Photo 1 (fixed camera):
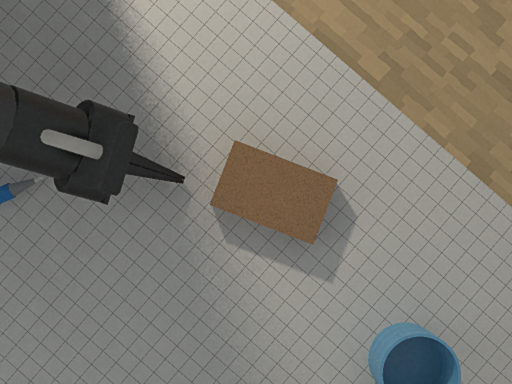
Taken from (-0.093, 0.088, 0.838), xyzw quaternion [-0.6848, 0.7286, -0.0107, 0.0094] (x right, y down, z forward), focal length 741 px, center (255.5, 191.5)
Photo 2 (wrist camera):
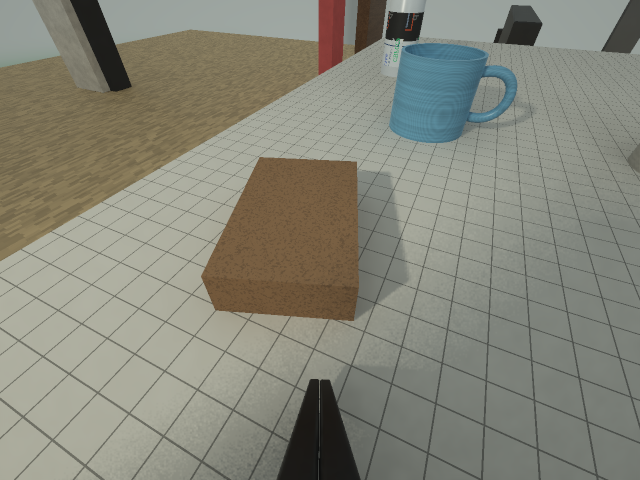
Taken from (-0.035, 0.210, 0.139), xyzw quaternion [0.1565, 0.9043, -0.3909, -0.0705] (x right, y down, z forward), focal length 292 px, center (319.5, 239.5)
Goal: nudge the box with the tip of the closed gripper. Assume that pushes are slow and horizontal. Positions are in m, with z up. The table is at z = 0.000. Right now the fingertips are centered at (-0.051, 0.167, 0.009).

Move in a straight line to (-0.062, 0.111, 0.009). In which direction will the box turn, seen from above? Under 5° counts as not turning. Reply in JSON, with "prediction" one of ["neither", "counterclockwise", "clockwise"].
{"prediction": "neither"}
